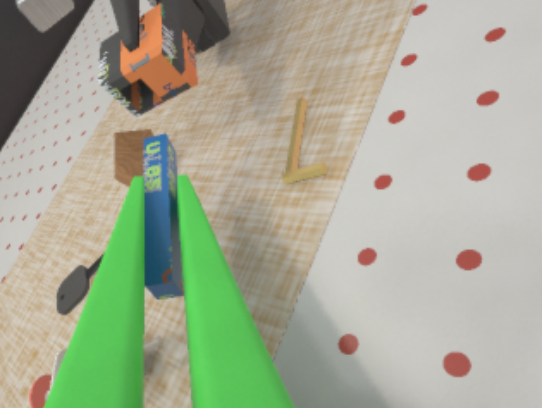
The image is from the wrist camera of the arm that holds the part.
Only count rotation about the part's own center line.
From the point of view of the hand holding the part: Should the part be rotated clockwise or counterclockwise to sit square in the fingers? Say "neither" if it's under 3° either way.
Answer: clockwise

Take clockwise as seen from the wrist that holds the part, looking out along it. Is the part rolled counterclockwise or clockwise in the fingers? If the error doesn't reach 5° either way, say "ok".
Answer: counterclockwise

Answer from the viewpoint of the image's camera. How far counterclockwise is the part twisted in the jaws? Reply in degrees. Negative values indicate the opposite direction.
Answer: +18

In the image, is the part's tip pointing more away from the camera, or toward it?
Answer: away
